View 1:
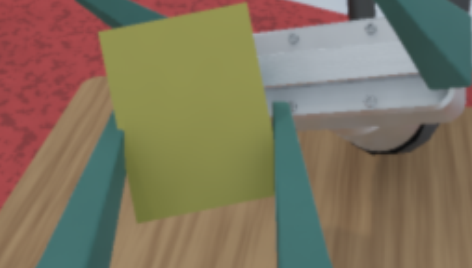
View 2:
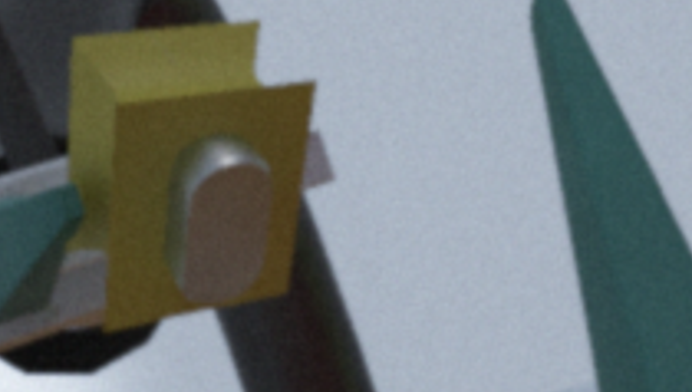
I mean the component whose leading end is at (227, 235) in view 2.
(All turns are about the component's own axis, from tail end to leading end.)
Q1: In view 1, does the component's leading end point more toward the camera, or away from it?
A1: Away
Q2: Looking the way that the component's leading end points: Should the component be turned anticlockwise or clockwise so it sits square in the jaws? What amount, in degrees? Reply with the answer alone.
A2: 11 degrees clockwise
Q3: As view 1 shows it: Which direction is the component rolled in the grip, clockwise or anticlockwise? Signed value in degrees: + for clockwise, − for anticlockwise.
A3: -11
